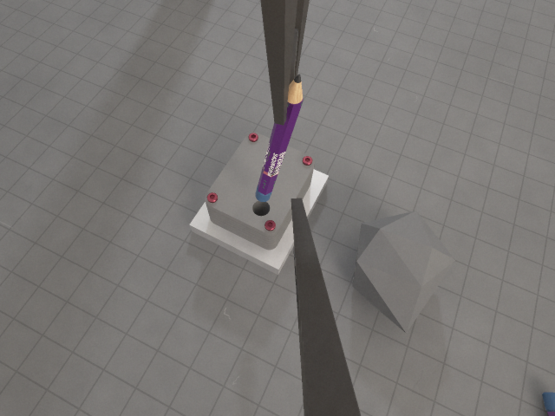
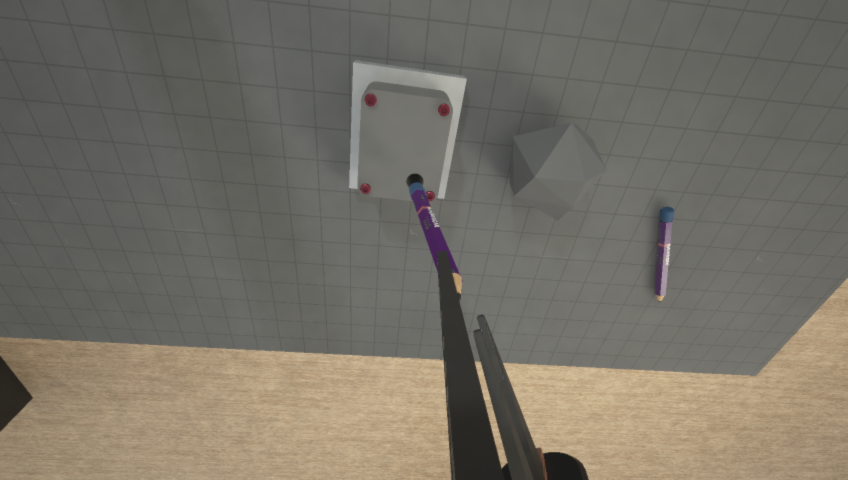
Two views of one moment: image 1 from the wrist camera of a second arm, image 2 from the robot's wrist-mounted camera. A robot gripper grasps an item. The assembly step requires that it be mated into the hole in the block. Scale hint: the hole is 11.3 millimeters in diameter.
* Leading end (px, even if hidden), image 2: (416,189)
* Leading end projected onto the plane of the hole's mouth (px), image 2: (415,179)
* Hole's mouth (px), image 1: (261,208)
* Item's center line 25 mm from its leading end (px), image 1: (268,175)
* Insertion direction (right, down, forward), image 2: [-0.02, -0.54, 0.84]
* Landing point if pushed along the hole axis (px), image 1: (262,206)
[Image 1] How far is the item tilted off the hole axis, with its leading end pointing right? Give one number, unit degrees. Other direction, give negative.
-8
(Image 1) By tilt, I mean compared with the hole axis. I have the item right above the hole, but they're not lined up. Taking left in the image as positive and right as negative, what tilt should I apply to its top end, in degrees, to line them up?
8°
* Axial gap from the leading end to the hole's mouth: 14.4 mm
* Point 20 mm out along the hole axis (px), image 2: (415,195)
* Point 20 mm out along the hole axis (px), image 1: (260,192)
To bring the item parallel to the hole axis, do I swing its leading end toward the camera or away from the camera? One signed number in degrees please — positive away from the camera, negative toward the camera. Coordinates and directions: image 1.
-3
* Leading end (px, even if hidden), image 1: (262,195)
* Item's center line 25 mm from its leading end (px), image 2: (423,207)
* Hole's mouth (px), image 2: (414,181)
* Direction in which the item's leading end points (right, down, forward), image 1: [-0.16, 0.42, 0.89]
